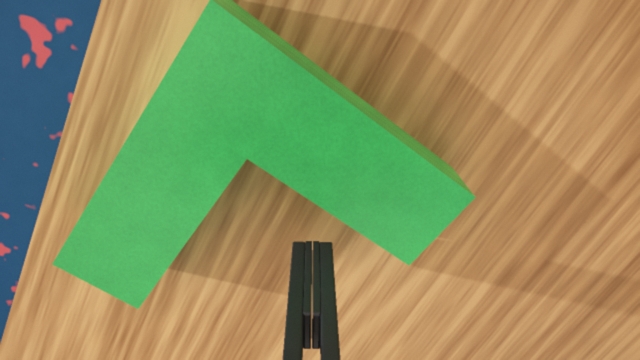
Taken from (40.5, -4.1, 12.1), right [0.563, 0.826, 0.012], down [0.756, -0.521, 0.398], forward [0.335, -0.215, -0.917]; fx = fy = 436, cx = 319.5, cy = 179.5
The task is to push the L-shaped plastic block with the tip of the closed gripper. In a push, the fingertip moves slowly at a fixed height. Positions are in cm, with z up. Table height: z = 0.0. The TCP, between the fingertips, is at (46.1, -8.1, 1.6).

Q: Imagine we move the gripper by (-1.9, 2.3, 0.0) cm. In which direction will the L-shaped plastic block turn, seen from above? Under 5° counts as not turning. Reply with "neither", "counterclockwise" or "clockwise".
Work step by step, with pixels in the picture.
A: The push goes from (312, 255) to (344, 160).
In the picture, it goes mostly up.
The center of mass is at (250, 162). Projected to the push's height, it's at (247, 170).
The push's line passes right of the center of mass.
Pushing up, right of the center of mass, turns it counterclockwise.
Answer: counterclockwise
